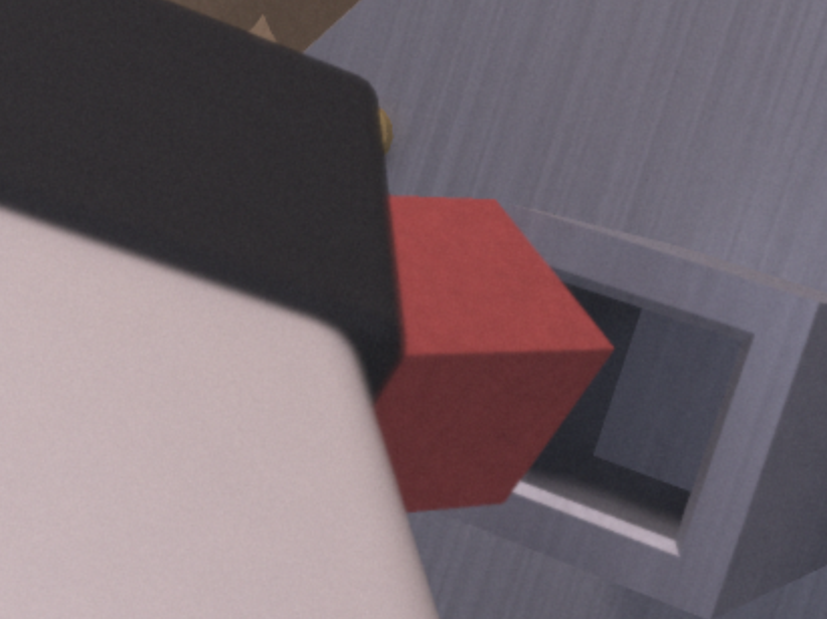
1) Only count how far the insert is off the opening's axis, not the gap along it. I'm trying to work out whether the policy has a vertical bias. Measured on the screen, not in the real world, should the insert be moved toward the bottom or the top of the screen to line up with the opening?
Bottom
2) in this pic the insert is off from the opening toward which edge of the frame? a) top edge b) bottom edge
a
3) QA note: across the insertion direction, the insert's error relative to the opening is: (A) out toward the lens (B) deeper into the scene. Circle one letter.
B
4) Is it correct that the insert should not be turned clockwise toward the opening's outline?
Yes
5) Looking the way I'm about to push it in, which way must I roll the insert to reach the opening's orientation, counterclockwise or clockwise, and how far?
Counterclockwise, 25°.
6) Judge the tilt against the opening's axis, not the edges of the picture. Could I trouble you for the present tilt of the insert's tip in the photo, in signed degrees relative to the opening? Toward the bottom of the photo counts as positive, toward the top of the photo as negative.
-2°
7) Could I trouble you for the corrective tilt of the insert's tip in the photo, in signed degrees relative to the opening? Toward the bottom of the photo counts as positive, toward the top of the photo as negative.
+2°
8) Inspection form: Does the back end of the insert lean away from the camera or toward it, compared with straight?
The back end leans 26° away from the camera.
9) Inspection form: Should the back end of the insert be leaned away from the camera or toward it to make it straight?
The back end should be leaned 26° toward the camera.
